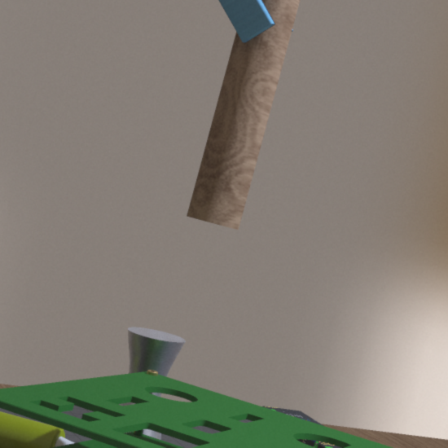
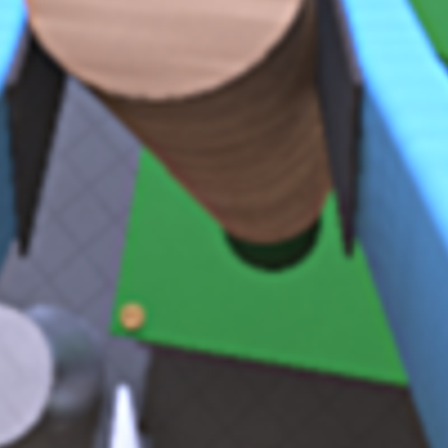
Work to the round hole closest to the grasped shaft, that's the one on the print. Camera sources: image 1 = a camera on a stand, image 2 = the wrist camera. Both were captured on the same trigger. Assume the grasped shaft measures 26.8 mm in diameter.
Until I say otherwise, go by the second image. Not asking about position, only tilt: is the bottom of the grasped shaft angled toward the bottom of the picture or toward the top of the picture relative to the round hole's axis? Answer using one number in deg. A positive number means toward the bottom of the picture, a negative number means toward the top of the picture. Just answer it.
1
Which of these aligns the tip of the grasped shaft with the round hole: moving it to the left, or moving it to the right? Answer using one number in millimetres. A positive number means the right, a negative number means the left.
1.0
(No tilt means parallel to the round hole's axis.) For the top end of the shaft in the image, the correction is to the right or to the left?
right
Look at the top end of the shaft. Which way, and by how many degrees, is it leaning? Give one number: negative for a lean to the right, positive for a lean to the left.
+4°
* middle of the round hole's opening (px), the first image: (171, 394)
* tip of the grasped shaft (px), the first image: (212, 223)
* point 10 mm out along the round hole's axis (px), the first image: (175, 375)
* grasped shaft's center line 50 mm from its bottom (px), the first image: (238, 127)
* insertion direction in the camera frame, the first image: [-0.23, 0.97, 0.03]
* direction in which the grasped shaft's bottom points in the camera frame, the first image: [-0.26, 0.97, -0.03]
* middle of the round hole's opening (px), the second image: (271, 220)
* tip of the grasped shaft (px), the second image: (263, 170)
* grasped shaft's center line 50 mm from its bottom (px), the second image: (239, 117)
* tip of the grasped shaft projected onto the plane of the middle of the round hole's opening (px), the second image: (268, 219)
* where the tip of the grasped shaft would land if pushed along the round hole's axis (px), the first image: (172, 394)
